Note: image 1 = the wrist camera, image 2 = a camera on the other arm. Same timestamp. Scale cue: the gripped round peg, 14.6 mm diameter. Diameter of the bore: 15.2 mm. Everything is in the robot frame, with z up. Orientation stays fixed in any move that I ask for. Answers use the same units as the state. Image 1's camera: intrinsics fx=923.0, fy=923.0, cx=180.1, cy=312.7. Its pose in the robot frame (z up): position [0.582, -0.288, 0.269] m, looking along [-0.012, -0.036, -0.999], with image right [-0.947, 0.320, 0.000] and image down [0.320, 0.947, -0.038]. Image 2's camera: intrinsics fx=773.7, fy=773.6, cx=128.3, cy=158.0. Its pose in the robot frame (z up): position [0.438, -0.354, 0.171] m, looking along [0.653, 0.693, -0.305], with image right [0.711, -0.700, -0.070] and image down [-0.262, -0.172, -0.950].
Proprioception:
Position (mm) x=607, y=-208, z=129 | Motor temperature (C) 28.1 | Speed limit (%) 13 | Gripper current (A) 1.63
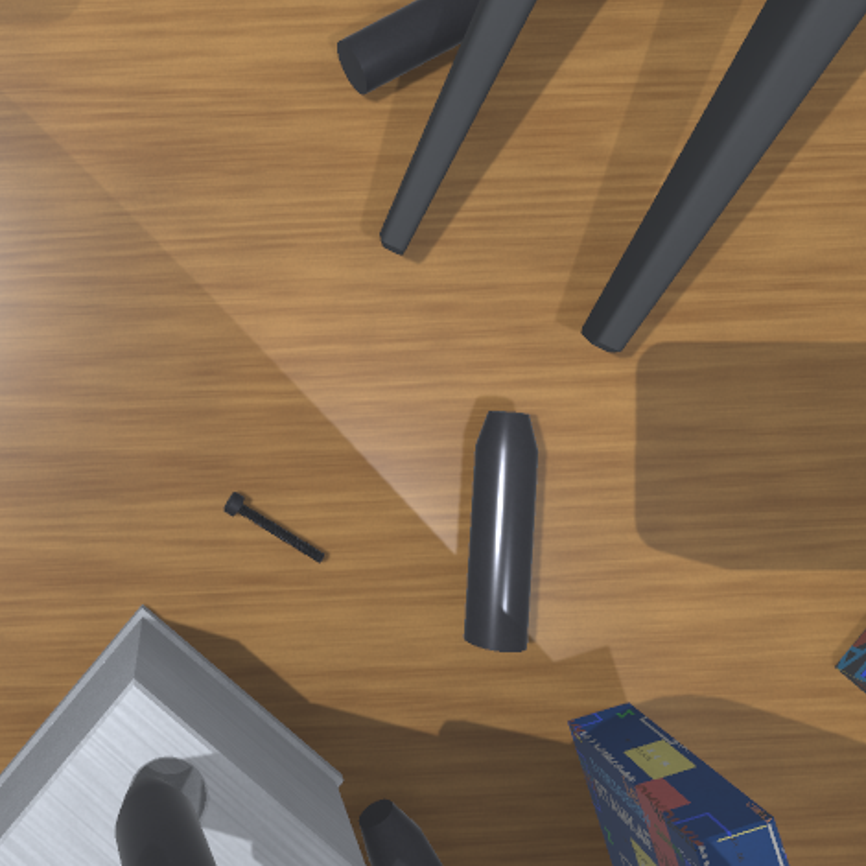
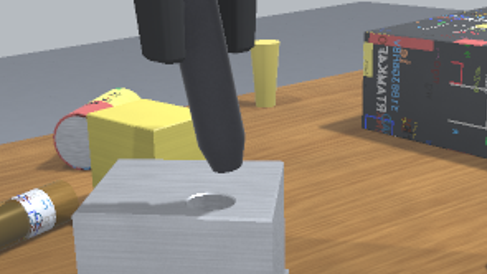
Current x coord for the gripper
607 mm
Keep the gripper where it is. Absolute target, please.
x=607, y=-208, z=129
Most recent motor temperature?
28.1 C
